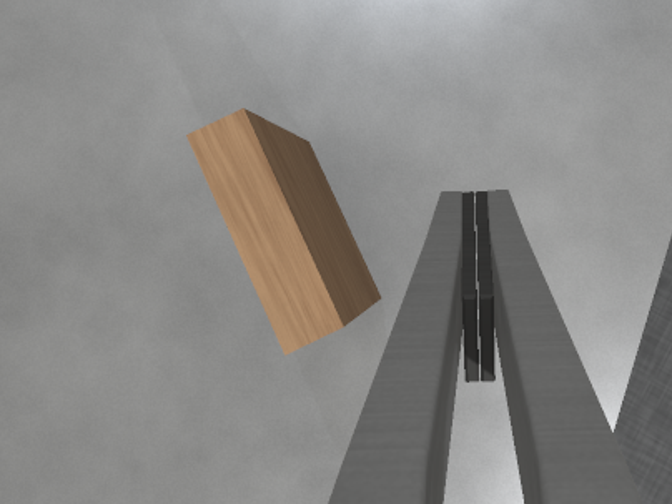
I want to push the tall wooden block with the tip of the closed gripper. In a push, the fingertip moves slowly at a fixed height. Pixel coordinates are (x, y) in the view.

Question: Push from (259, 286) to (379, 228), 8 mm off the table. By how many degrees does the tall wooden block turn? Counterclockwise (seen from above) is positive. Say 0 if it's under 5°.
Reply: 55
